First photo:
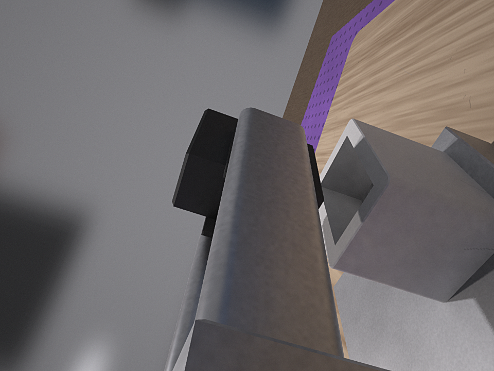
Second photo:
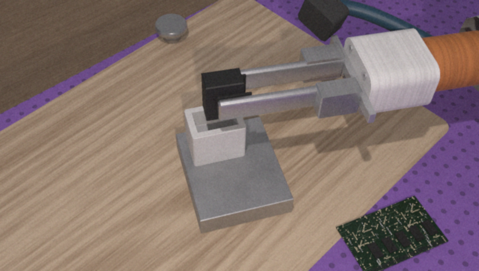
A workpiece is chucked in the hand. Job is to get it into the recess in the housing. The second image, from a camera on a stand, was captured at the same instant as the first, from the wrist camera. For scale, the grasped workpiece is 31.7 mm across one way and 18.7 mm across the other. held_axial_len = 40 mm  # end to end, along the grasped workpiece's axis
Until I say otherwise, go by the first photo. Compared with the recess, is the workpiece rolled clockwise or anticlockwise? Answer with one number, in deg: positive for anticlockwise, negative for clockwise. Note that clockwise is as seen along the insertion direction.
-3
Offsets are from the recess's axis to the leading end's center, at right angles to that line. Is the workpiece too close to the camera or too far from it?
Too close
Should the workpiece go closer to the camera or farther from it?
Farther
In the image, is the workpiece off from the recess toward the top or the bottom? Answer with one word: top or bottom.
bottom
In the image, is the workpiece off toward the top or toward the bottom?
Bottom
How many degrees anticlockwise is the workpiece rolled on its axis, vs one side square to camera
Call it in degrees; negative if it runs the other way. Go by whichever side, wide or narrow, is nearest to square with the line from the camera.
-31
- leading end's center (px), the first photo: [307, 192]
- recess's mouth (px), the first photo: [341, 185]
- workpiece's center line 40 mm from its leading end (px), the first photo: [189, 152]
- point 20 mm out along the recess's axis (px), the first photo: [287, 167]
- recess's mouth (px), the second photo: [214, 118]
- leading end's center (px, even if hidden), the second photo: [222, 110]
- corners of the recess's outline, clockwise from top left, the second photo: [191, 112], [231, 104], [238, 124], [197, 132]
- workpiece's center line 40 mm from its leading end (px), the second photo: [222, 77]
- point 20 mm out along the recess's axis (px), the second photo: [214, 103]
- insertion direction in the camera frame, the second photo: [-0.02, 0.63, 0.77]
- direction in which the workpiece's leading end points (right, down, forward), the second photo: [-0.02, 0.63, 0.77]
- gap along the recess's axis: 12.0 mm
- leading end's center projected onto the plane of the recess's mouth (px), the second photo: [222, 120]
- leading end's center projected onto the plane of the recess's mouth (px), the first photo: [340, 203]
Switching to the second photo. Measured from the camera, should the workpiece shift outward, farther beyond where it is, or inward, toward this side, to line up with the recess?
Outward
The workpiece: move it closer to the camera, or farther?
Farther
